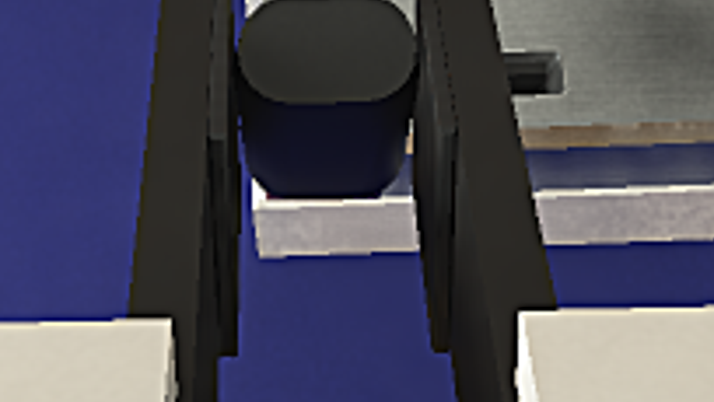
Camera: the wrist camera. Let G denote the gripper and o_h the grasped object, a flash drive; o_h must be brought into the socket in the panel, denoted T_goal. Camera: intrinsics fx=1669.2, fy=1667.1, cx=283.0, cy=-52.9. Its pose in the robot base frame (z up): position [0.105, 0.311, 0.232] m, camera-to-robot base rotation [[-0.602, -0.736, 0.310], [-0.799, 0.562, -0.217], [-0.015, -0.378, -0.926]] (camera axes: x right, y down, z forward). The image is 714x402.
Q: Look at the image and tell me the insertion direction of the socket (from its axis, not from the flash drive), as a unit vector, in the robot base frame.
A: [0.00, 0.00, -1.00]
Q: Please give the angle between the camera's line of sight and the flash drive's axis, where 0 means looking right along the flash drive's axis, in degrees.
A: 14
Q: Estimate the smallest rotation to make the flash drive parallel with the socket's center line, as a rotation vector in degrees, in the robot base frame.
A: [0, 0, 0]
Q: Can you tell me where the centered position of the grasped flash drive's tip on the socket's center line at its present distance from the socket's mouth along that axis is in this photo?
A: [514, 52]
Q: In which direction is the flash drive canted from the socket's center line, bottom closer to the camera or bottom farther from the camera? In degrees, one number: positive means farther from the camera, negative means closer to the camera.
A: 0
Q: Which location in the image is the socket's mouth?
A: [506, 74]
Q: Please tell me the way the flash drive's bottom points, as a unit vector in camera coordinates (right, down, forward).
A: [0.01, 0.38, 0.93]
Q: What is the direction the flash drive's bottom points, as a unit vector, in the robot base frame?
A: [0.00, 0.00, -1.00]
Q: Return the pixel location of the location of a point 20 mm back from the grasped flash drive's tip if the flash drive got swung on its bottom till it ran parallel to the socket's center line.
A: [324, 127]
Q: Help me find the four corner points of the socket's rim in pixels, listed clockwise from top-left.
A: [448, 54], [560, 50], [565, 94], [451, 98]
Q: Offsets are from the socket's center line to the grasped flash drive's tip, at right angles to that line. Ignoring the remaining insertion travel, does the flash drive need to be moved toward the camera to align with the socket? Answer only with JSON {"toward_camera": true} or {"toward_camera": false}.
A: {"toward_camera": false}
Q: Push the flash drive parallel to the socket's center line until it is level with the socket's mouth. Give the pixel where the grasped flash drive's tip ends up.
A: [322, 197]
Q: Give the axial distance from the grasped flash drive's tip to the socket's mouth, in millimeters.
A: 8
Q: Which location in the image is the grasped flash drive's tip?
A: [323, 180]
